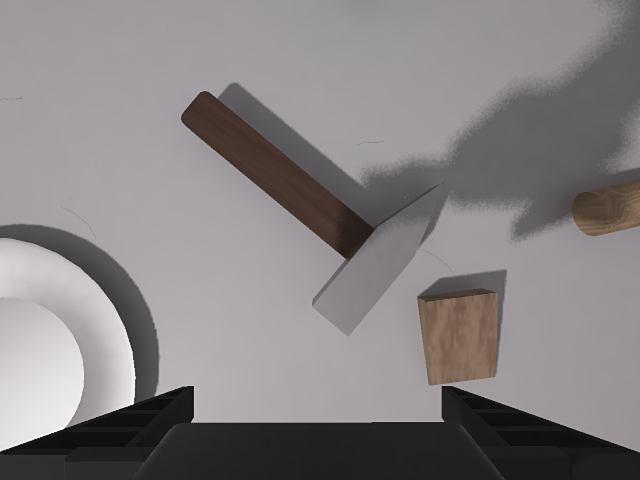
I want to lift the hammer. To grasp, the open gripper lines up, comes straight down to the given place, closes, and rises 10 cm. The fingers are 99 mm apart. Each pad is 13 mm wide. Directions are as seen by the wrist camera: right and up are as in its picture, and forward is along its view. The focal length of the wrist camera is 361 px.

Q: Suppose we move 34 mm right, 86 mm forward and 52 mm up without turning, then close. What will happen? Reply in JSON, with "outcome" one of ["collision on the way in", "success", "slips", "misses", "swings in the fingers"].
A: {"outcome": "misses"}
